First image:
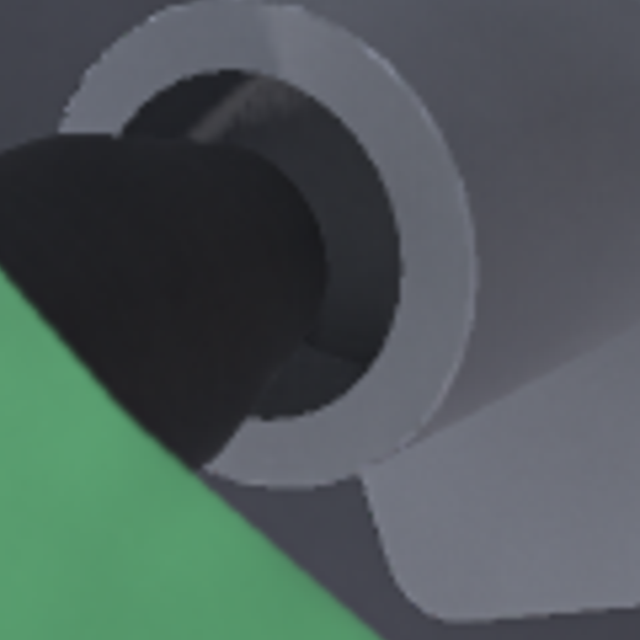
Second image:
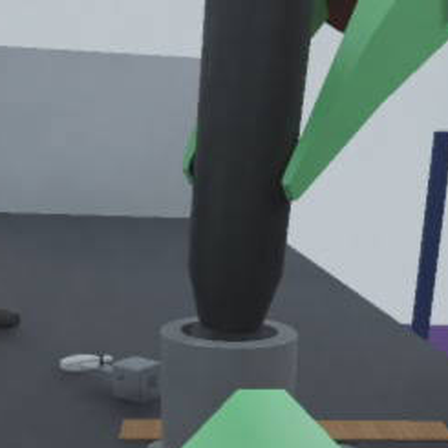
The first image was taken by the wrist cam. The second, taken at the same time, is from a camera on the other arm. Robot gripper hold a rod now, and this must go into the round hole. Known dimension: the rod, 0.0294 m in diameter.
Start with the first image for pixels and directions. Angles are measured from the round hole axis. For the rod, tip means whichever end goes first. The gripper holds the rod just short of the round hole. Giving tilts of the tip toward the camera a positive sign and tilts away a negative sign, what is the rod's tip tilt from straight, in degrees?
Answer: +3°
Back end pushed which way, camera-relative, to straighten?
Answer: Toward the camera.
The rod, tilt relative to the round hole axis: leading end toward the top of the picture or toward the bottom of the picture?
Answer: Up
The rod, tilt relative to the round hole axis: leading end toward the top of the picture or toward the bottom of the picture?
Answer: Up
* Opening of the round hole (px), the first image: x=238, y=247
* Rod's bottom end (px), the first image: x=227, y=252
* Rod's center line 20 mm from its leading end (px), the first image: x=81, y=319
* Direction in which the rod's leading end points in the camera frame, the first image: [0.71, -0.26, 0.65]
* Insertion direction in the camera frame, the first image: [0.71, -0.19, 0.68]
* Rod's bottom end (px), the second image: x=230, y=324
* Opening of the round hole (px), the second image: x=229, y=330
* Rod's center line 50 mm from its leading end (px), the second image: x=245, y=155
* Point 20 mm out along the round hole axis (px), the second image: x=231, y=265
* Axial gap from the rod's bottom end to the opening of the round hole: 1.7 mm
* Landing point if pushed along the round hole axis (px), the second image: x=230, y=330
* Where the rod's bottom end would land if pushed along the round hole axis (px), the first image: x=238, y=248
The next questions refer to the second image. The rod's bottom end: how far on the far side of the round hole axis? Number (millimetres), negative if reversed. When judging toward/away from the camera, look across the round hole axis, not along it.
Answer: -0.1
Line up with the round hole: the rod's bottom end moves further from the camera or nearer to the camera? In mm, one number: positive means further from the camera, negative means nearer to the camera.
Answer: 0.1
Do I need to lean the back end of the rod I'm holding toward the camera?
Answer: No.
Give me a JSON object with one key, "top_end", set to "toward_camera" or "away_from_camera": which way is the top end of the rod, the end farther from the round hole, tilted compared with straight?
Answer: {"top_end": "toward_camera"}
